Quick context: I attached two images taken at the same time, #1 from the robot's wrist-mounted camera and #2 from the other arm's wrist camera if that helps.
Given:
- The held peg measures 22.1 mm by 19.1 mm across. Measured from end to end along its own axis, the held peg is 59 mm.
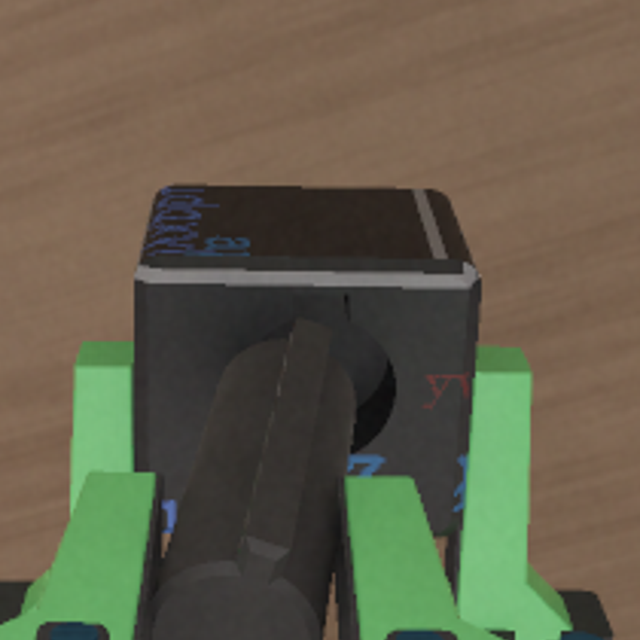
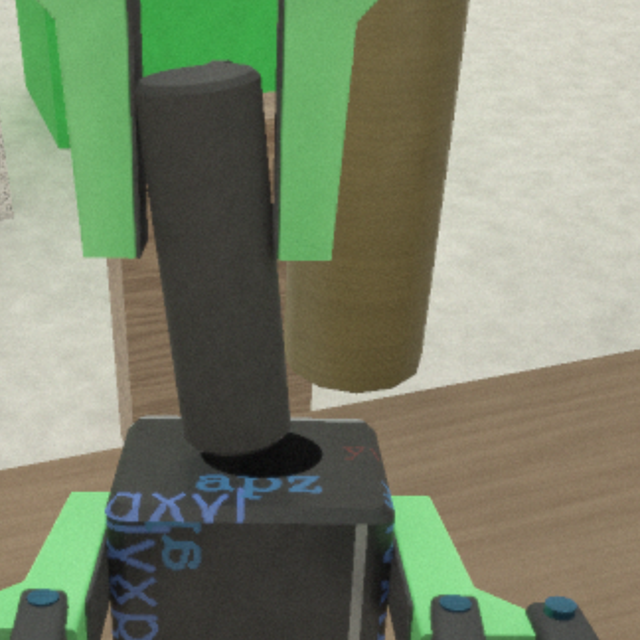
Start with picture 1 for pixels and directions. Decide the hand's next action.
Swing the held peg's back end 7° right and 4° closer to the camera, pivoting on its tip. Turn it 16° counterclockwise, as seen from its back end. Move the held peg 4.3 mm right. Then slide it straight in.
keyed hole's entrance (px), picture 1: [317, 390]
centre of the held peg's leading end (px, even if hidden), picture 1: [286, 400]
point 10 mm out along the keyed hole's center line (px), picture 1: [319, 418]
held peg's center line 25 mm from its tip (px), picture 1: [266, 487]
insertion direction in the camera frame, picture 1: [0.02, -0.43, 0.90]
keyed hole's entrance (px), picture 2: [261, 452]
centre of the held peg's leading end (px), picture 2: [237, 433]
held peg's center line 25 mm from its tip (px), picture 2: [221, 297]
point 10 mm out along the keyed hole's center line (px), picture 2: [262, 399]
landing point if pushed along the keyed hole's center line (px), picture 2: [237, 452]
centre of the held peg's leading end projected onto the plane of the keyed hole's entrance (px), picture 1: [286, 390]
